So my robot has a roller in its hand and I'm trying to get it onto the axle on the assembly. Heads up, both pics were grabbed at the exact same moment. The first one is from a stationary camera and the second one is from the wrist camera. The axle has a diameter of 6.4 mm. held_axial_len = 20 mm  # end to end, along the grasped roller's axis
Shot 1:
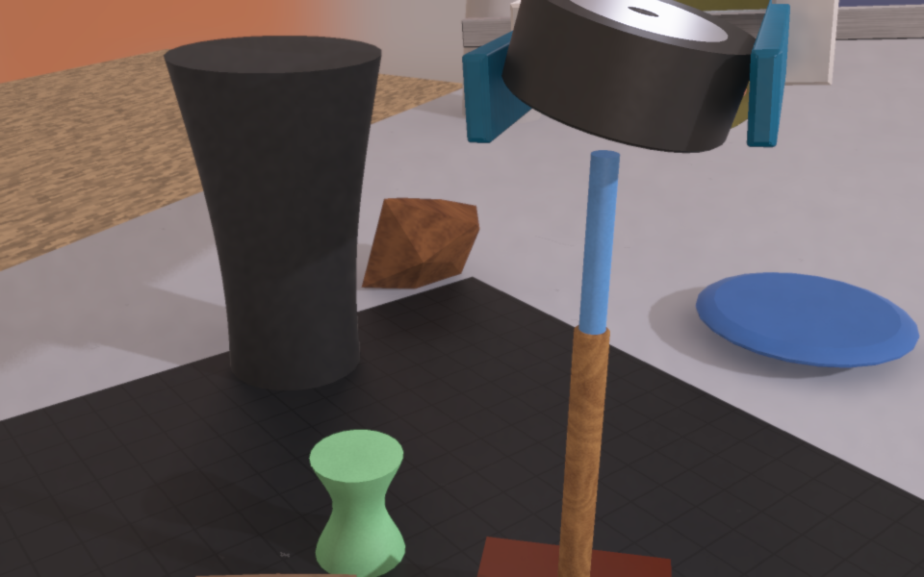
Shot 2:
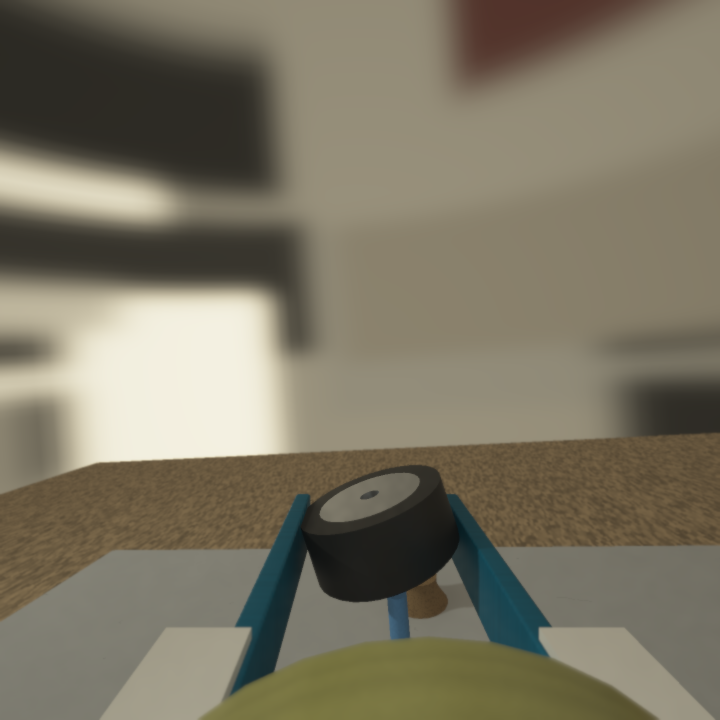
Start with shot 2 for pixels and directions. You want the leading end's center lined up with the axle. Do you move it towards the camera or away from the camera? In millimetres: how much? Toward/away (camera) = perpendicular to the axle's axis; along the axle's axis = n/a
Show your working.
Shot 2: leading end at (388, 552), axle at (396, 593)
Shot 1: leading end at (612, 106), axle at (605, 153)
Let g be the gap along the axis, d the offset away from shot 2's camera, and s the offset to the right in shot 2
s ≈ -1.5 mm
In shot 2 it looks 11.6 mm out along the axis: 0.85 g + 0.53 d = 11.6
In shot 1 it looks 10.0 mm out along the axis: 0.96 g - 0.26 d + 0.06 s = 10.0
Solving: g = 11.5 mm, d = 3.5 mm
Final answer: Towards, 3.5 mm
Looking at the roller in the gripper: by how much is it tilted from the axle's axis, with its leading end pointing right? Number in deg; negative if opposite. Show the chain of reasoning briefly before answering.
Leading end at (388, 552)
20 mm back along its center line: (369, 495)
If it were straight, that would be at (383, 492)
The difference has a component of 14.2 px left
At about 2.99 px/mm, that's 14.2 / 2.99 = 4.7 mm
Its back end leans asin(4.7 / 20) = 14° that way, so its leading end points right
Final answer: 14
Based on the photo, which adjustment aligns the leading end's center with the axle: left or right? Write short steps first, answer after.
Leading end at (388, 552), axle at (396, 593)
Gap along the axis ≈ 11.4 mm
Pushed straight on, it lands at (391, 586)
Its miss has a component of 4.6 px left
Scale that way ≈ 3.05 px/mm
Offset = 4.6 / 3.05 = 1.5 mm
Final answer: Right
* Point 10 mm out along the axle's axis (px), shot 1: (608, 108)
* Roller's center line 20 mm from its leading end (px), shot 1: (643, 12)
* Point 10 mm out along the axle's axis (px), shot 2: (394, 562)
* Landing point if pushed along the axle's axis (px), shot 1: (608, 158)
